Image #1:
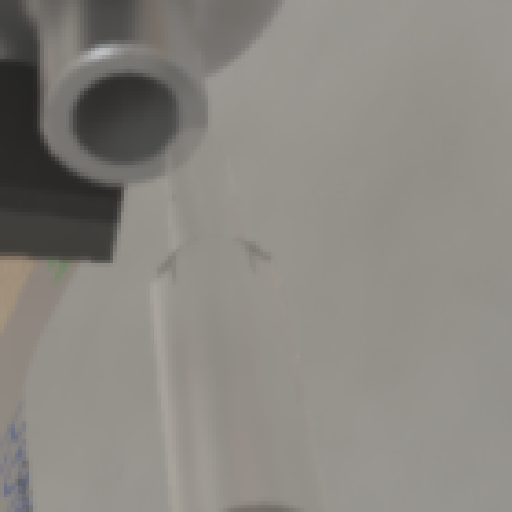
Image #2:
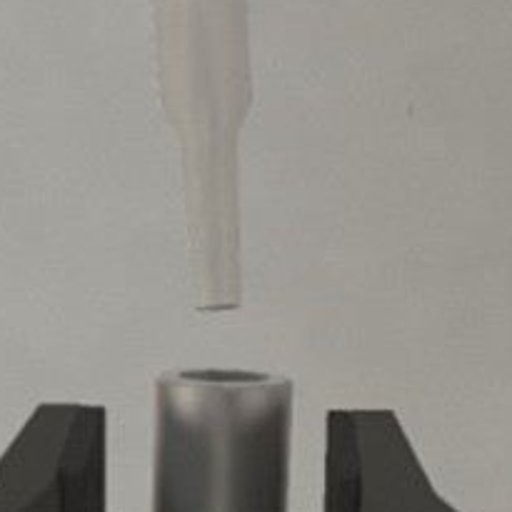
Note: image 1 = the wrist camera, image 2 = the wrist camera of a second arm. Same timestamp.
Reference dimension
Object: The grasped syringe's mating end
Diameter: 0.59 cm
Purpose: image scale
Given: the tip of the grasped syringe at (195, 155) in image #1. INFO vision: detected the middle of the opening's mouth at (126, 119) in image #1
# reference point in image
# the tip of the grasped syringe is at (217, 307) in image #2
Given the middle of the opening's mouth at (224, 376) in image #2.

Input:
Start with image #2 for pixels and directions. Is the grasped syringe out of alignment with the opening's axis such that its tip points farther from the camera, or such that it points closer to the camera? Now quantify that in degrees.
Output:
Farther, 1 deg
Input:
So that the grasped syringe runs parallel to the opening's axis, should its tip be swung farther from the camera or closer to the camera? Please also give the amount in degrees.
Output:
Closer, 1 deg
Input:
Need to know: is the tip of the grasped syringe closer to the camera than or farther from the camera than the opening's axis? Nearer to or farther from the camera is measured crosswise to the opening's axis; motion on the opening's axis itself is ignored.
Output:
Farther
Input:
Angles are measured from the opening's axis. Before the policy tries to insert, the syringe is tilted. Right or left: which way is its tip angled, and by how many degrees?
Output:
Right, 5 degrees
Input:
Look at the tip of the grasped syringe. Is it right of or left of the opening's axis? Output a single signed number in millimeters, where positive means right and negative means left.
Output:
-0.9
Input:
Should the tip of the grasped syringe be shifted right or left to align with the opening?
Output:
Right
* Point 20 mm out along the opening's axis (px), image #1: (140, 272)
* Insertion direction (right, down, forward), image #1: [-0.10, -0.53, 0.84]
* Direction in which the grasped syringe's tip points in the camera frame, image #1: [-0.10, -0.44, 0.89]
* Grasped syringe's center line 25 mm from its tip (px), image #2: (201, 48)
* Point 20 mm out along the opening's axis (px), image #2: (231, 166)
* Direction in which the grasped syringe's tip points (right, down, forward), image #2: [0.05, 0.98, 0.18]
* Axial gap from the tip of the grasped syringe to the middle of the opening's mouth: 6.1 mm
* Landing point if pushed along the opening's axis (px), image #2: (215, 369)
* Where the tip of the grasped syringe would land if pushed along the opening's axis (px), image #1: (189, 112)
